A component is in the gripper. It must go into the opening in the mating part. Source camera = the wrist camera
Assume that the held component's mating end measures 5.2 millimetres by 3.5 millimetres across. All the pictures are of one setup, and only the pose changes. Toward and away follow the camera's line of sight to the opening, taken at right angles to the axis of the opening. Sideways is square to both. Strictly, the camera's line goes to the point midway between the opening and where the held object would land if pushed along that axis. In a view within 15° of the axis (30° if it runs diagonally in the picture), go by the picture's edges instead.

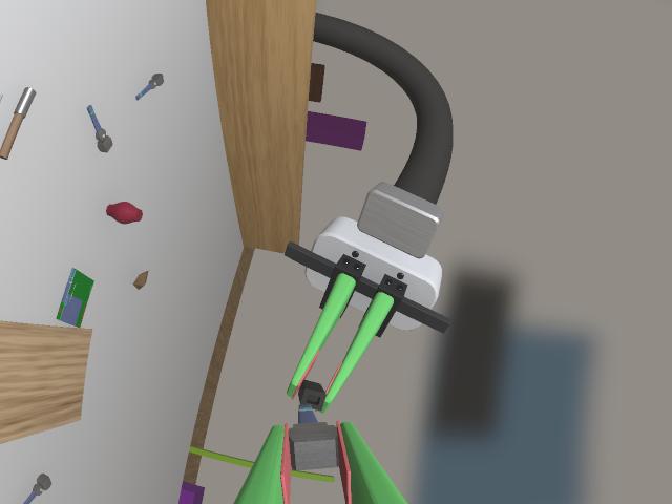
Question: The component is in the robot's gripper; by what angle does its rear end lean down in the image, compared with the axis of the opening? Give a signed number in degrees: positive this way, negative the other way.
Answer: -2
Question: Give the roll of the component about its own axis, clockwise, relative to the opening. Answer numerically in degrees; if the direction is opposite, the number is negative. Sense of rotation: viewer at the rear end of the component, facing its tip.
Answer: -19
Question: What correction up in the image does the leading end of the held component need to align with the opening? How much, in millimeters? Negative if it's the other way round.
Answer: 1.2
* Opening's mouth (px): (313, 399)

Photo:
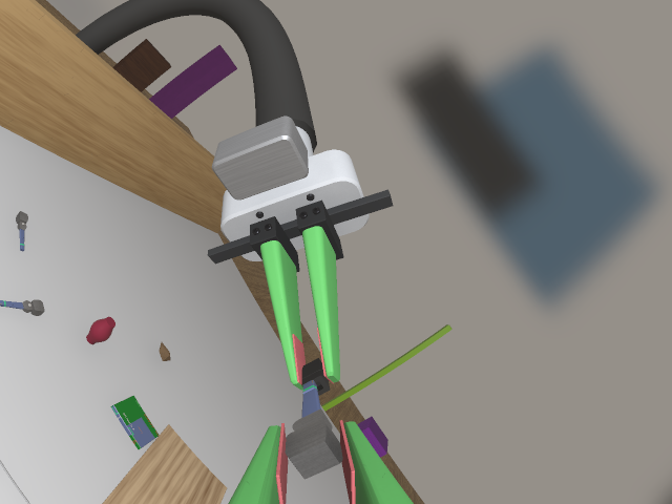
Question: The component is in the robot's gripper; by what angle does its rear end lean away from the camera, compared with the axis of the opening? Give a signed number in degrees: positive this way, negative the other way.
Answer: -2
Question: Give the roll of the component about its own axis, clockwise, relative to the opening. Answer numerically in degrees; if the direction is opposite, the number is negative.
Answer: 1
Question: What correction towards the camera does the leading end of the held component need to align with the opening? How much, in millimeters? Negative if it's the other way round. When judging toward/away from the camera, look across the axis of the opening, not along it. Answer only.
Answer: -5.9
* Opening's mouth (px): (316, 387)

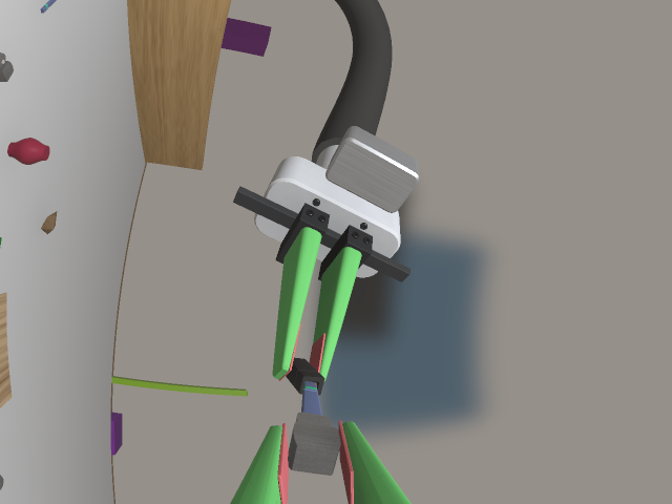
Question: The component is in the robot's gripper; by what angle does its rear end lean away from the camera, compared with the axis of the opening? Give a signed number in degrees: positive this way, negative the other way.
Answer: -16
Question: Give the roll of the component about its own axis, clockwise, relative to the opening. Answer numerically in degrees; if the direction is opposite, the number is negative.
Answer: -2
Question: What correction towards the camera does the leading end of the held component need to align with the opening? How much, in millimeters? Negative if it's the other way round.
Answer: -2.2
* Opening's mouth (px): (312, 385)

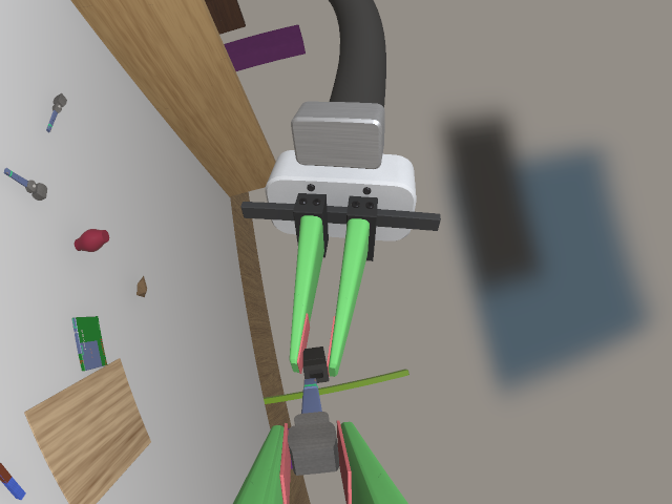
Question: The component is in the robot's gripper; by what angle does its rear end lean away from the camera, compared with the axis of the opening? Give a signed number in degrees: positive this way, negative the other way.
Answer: -1
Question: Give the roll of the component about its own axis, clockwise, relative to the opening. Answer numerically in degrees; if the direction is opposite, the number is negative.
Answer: 1
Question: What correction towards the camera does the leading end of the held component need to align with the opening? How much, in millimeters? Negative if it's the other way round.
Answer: 2.3
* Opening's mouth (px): (316, 374)

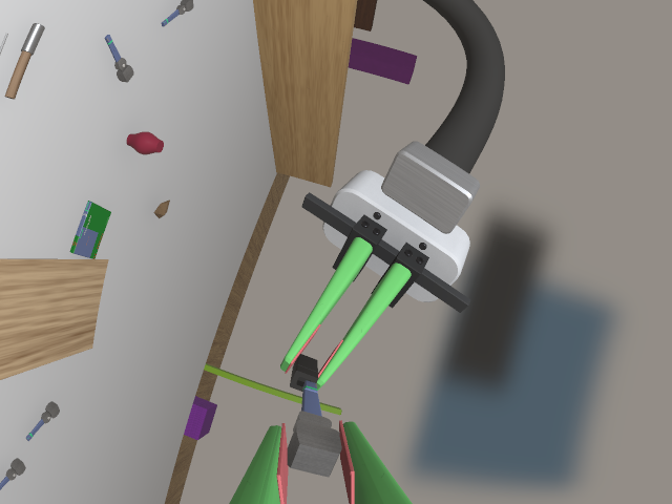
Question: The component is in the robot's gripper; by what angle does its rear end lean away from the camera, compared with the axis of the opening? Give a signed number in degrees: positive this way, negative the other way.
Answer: -2
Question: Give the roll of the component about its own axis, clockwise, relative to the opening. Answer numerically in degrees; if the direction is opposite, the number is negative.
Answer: -3
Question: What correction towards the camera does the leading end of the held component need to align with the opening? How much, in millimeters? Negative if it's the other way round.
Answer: -0.6
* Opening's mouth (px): (303, 382)

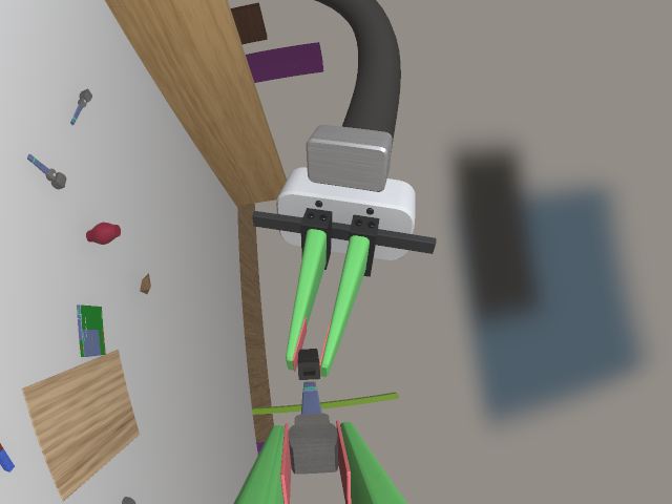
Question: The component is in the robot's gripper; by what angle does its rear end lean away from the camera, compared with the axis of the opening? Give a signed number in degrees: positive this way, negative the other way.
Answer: 0
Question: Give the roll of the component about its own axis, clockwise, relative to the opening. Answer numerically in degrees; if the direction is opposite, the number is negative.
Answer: 0
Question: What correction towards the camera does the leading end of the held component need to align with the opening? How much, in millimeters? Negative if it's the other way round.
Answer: 0.0
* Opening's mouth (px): (309, 371)

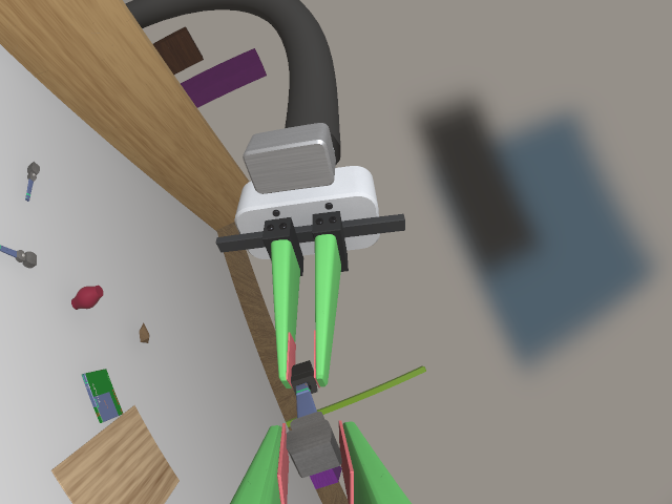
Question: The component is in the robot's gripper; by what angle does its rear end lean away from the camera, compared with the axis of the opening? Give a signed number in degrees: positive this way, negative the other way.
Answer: -1
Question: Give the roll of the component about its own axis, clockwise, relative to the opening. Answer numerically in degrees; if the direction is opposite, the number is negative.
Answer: -1
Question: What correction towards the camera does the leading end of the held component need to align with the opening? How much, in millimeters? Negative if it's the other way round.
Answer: -4.1
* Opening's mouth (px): (304, 387)
